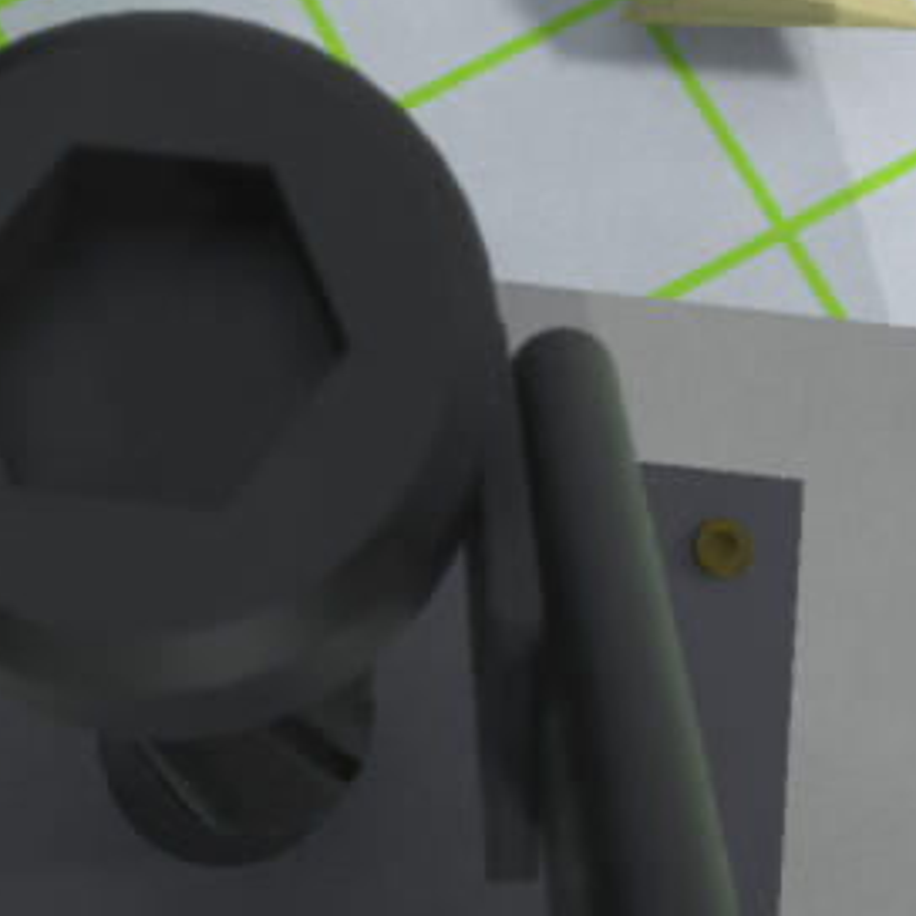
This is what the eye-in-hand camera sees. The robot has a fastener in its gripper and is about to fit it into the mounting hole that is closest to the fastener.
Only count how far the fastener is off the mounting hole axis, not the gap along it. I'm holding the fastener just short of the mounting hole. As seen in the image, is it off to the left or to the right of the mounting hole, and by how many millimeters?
To the right, 2 mm
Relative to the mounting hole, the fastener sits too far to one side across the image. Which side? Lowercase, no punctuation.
right
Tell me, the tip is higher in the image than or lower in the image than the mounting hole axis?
Higher
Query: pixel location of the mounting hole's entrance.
(226, 732)
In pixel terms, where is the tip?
(256, 717)
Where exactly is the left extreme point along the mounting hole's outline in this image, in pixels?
(97, 732)
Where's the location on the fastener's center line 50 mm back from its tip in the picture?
(217, 577)
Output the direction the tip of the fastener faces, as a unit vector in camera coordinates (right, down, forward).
[0.00, 0.39, 0.92]
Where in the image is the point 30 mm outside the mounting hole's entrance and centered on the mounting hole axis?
(200, 660)
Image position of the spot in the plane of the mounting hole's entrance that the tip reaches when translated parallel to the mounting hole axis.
(257, 720)
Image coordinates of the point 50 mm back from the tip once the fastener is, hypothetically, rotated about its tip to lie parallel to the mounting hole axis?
(217, 577)
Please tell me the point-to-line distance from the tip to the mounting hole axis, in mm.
2 mm
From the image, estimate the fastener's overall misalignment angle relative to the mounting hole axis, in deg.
0°
